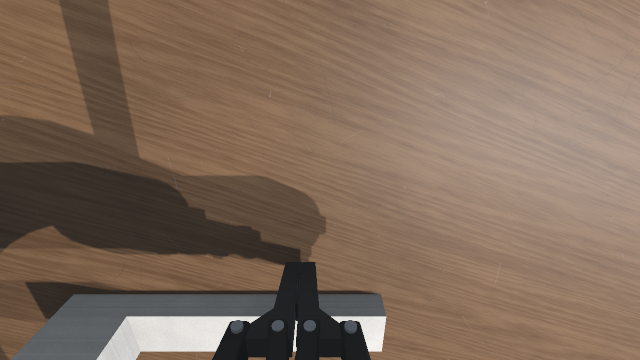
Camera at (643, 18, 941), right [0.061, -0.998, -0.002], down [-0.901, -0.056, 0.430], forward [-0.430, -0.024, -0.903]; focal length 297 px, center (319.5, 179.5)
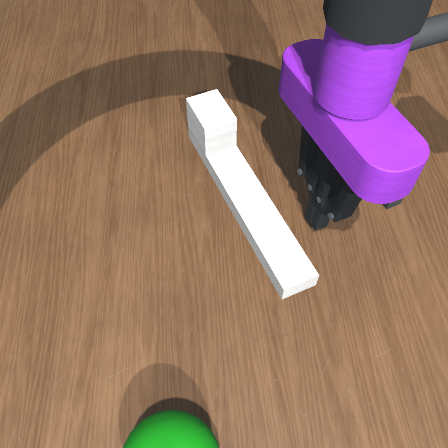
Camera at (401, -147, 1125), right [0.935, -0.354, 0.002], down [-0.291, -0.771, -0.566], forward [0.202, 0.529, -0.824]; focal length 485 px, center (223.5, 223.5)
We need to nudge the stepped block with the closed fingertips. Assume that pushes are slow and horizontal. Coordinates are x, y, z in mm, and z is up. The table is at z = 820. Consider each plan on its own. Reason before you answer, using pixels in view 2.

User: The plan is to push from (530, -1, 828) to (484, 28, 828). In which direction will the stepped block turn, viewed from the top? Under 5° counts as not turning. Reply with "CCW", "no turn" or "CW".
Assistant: Center of mass: (235, 173)
Path: (319, 248) to (244, 235)
Looking along the push, its line passes 52 mm left of the center of mass.
Pushing on the left turns it clockwise.
Answer: CW

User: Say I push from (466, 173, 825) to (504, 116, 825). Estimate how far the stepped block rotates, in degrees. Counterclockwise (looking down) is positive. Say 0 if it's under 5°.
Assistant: Center of mass: (235, 173)
Path: (163, 115) to (227, 148)
Looking along the push, its line passes 26 mm left of the center of mass.
Pushing on the left turns it clockwise.
Answer: -16

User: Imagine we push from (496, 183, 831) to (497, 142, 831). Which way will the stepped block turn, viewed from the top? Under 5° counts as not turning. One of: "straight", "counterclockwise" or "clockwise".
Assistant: Center of mass: (235, 173)
Path: (191, 94) to (208, 125)
Looking along the push, its line passes 1 mm left of the center of mass.
That leaves almost no lever to turn it.
Answer: straight

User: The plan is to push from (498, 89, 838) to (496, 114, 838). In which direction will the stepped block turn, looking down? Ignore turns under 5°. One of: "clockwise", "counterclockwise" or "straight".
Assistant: Center of mass: (235, 173)
Path: (231, 162) to (218, 141)
Looking along the push, its line passes 1 mm right of the center of mass.
That leaves almost no lever to turn it.
Answer: straight

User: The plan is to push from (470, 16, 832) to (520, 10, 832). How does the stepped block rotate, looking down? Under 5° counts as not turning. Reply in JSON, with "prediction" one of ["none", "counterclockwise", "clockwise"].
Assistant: Center of mass: (235, 173)
Path: (232, 251) to (301, 237)
Looking along the push, its line passes 68 mm right of the center of mass.
Pushing on the right turns it counterclockwise.
Answer: {"prediction": "counterclockwise"}
